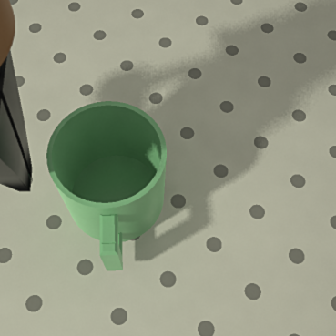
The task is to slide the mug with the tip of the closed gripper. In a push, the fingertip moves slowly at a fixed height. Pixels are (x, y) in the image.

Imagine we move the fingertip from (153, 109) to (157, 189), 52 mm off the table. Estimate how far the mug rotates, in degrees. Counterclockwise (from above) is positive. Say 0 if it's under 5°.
-40
